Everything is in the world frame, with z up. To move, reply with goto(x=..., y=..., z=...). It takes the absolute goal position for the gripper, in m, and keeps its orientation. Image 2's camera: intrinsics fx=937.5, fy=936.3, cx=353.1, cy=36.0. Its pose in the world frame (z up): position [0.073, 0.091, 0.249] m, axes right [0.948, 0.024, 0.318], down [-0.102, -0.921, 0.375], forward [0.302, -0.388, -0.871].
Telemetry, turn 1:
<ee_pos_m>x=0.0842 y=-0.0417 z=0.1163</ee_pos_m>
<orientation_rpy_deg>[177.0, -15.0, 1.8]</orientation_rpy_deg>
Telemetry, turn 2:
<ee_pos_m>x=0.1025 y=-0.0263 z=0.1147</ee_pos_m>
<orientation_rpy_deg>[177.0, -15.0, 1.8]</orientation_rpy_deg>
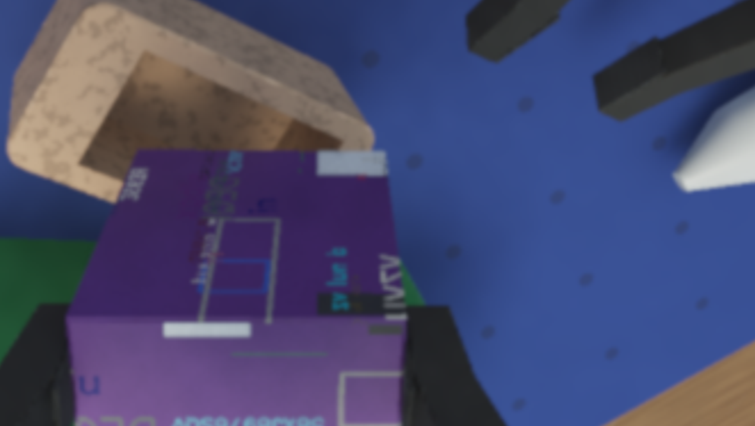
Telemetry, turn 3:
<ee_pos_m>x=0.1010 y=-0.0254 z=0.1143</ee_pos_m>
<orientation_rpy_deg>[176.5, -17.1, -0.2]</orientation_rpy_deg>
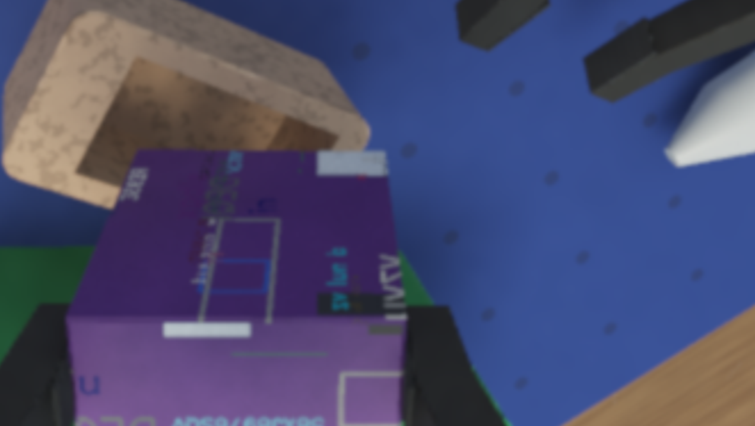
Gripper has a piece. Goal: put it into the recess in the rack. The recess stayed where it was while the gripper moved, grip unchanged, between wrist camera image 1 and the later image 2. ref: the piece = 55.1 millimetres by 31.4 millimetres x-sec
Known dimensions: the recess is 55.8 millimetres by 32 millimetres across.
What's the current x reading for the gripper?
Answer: 0.1010

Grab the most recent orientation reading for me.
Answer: [176.5, -17.1, -0.2]
